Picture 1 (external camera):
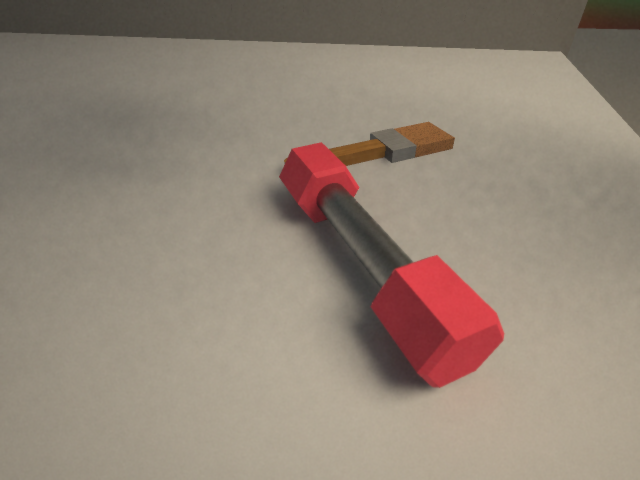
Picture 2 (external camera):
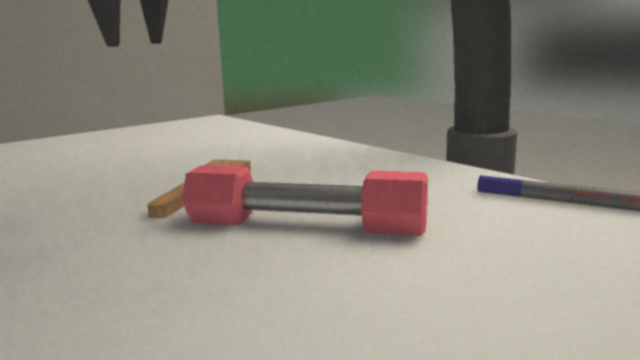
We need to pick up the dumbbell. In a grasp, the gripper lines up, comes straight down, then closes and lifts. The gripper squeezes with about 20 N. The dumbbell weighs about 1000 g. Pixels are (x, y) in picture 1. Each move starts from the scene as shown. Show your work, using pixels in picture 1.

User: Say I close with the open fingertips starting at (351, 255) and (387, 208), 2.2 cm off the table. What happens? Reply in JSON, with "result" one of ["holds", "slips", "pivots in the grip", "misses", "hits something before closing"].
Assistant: Way in: clear.
The fingers overlap it by 1.2 cm from their tips.
They meet a corner or a slope.
That's too steep for friction to hold.
Answer: {"result": "slips"}

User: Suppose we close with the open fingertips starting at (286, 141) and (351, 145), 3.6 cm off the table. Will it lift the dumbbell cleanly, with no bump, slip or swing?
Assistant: Way in: clear.
Between the pads: nothing. They close 0.8 cm to the side of it.
Answer: No
